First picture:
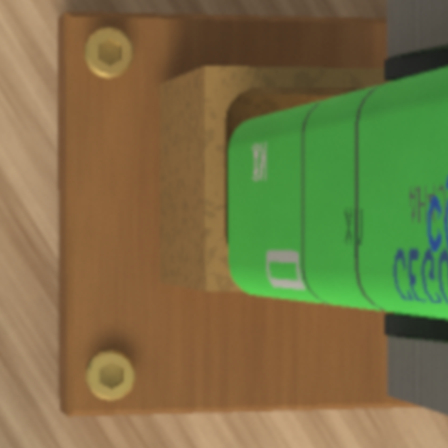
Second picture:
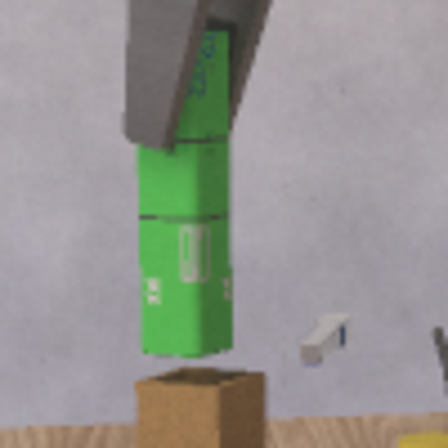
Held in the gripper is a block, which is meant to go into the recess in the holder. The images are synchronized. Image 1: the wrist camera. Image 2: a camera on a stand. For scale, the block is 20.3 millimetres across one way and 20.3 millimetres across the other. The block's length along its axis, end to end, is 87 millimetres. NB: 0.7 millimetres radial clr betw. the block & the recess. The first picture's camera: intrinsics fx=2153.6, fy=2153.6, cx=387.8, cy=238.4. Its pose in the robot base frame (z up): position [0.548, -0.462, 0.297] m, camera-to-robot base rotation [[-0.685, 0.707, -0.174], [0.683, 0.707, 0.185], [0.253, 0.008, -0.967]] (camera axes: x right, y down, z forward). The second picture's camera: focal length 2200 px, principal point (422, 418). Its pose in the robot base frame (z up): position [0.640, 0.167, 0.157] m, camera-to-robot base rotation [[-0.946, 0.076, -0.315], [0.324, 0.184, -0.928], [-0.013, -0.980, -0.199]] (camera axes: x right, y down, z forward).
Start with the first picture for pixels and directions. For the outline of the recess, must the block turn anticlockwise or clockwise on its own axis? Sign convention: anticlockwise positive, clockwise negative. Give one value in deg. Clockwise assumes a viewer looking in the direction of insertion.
0

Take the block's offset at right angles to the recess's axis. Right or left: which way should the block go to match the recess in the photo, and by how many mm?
Right, 1.8 mm

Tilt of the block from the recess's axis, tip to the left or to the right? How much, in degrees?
1° left

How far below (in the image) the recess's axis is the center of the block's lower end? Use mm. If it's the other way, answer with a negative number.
3.4
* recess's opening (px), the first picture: (314, 178)
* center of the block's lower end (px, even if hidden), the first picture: (314, 207)
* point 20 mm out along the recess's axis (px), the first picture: (355, 175)
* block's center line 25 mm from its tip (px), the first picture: (370, 203)
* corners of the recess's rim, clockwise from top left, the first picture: (224, 86), (402, 88), (403, 269), (225, 270)
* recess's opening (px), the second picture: (200, 376)
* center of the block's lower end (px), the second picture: (187, 351)
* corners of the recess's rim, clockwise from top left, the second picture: (146, 380), (188, 367), (253, 372), (214, 386)
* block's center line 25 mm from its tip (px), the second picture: (186, 261)
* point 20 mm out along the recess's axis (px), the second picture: (198, 305)
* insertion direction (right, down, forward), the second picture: [0.01, 0.98, 0.20]
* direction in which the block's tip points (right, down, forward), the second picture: [0.00, 0.98, 0.20]
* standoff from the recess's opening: 7.7 mm
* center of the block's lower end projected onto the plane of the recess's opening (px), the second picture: (188, 378)
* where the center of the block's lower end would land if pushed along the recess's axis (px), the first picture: (300, 207)

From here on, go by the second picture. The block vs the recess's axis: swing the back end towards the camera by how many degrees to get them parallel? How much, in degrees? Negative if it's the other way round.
0
